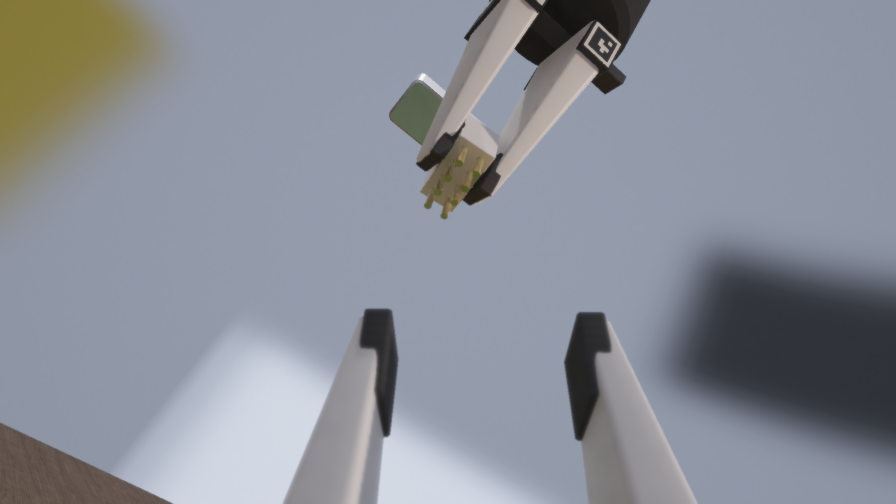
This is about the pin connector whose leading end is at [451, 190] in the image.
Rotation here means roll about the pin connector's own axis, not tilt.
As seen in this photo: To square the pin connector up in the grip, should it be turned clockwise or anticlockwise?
Clockwise
